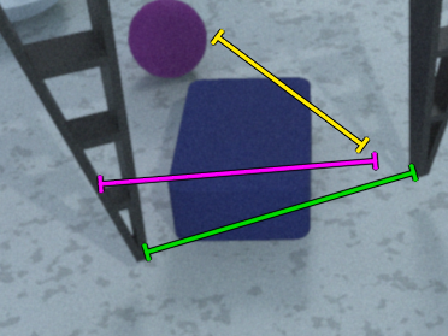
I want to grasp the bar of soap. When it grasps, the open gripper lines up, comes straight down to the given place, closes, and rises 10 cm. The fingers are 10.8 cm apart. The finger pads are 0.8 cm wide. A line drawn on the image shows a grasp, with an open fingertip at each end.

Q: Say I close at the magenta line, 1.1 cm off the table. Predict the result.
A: It's held firmly, and lifts cleanly.
